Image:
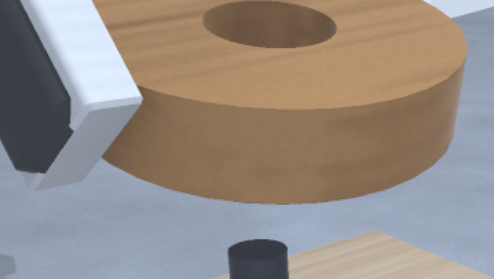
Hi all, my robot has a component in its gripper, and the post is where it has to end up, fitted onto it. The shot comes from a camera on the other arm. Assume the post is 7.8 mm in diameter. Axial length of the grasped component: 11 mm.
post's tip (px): [257, 249]
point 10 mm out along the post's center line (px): [252, 176]
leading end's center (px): [268, 108]

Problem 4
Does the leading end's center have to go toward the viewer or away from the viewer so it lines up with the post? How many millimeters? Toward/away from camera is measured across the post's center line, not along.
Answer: toward, 5.3 mm
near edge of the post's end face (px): [257, 260]

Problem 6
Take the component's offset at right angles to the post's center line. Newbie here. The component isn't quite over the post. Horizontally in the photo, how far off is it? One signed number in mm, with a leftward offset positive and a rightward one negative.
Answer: -2.6 mm

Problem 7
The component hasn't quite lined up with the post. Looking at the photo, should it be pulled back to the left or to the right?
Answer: It should be pulled back to the left.
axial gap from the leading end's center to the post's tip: 17.4 mm

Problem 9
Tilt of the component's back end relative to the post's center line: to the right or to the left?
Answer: right

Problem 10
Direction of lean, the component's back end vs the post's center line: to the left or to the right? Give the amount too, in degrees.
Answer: right, 4.0°
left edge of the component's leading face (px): [73, 102]
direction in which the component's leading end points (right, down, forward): [-0.10, 0.79, 0.61]

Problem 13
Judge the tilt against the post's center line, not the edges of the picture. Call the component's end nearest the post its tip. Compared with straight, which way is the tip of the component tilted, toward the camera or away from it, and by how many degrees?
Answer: Away from the camera, 13.2°

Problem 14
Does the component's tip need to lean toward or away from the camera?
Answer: It needs to lean toward the camera.
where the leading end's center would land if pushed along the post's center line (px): [276, 234]
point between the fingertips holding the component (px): [278, 113]
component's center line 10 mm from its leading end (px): [270, 32]
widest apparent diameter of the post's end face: 60 px
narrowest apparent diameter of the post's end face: 21 px
